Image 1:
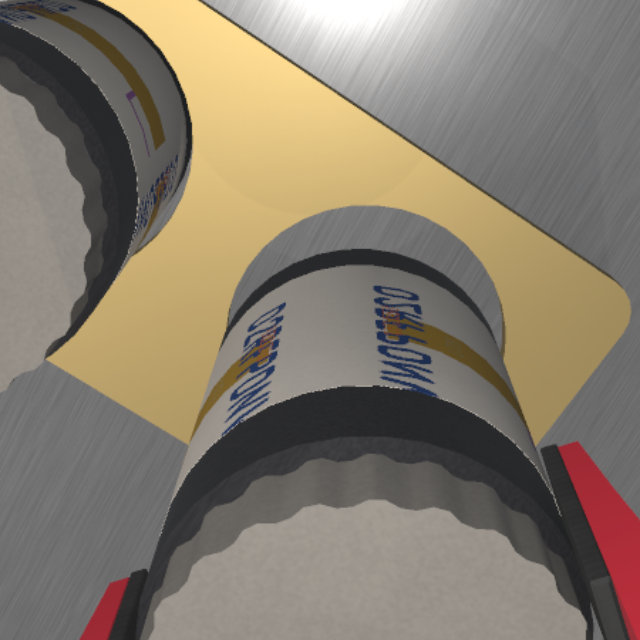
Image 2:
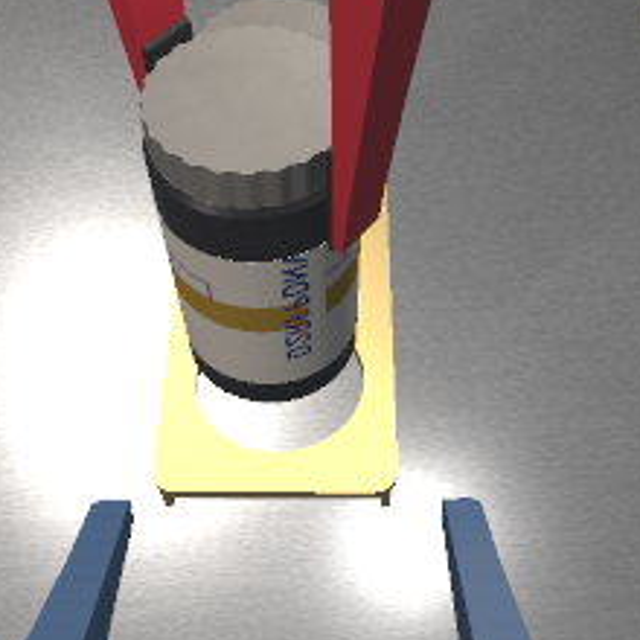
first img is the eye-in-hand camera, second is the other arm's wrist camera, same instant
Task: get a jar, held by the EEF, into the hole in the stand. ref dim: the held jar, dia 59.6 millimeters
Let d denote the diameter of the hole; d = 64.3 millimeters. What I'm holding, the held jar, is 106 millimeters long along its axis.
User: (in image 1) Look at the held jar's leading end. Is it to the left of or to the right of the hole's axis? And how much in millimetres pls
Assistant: left, 1.8 mm
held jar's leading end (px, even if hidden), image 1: (358, 385)
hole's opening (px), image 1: (365, 341)
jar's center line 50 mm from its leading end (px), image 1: (361, 496)
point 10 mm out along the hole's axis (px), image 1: (366, 356)
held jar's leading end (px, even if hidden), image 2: (273, 334)
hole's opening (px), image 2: (280, 377)
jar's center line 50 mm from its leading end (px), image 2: (264, 241)
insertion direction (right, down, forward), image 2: [0.00, 0.54, 0.84]
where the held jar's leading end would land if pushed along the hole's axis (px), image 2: (277, 374)
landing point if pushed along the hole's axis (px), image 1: (358, 342)
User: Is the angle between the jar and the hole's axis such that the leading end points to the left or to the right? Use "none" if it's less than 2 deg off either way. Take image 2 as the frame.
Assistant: none
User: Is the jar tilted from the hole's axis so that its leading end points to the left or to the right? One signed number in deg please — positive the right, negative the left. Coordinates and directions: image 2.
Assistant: 0
